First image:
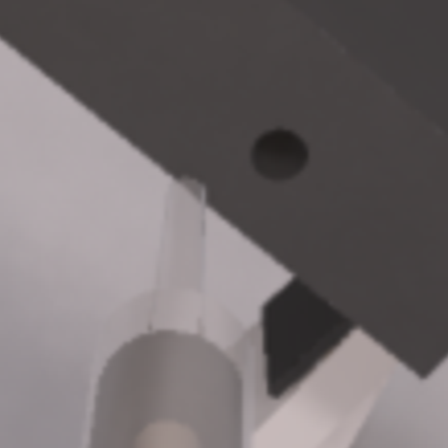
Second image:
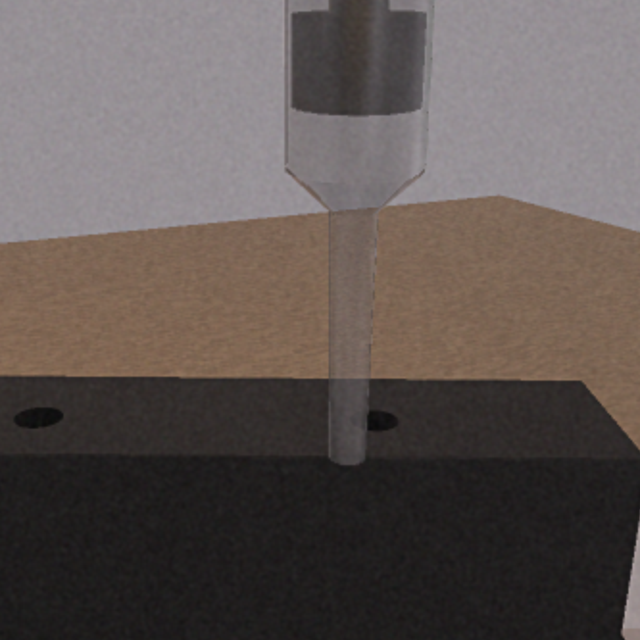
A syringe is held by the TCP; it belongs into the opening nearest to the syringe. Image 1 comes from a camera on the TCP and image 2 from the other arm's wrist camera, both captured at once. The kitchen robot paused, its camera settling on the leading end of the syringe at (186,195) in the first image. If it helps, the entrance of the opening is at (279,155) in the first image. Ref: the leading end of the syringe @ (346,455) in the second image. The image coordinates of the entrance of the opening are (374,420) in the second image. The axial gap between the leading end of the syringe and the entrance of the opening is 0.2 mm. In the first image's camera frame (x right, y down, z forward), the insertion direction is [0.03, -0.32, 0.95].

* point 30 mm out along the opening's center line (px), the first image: (305,365)
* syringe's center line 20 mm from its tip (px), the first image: (175,333)
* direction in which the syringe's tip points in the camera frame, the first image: [0.07, -0.34, 0.94]
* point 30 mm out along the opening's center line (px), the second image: (393,58)
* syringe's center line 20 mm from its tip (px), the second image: (353,207)
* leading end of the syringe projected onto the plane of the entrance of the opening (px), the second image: (346,458)
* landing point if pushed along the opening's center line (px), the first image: (186,194)

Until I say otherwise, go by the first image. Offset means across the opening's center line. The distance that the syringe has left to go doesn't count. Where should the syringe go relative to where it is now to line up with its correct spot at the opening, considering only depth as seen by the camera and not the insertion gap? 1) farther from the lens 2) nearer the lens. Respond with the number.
2

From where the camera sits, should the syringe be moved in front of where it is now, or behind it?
in front

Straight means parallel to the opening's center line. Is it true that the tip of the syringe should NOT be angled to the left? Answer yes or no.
no

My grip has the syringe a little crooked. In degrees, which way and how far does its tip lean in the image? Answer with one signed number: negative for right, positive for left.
-2.3°
